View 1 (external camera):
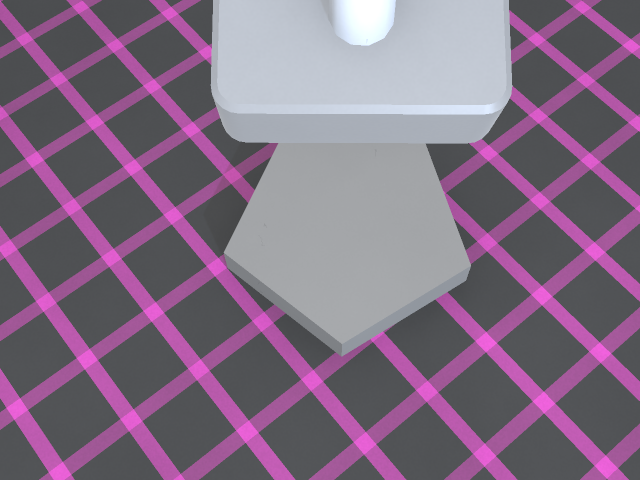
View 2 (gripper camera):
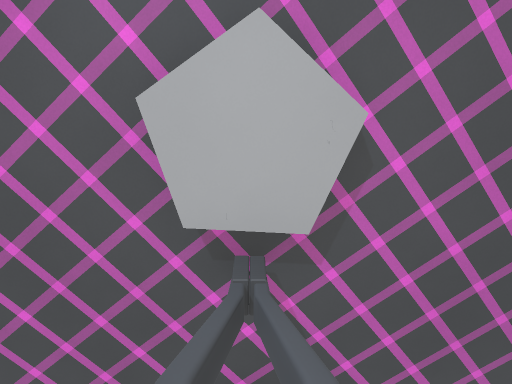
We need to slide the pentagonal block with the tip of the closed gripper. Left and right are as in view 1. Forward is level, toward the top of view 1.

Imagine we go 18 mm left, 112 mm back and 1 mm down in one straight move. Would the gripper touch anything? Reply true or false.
true
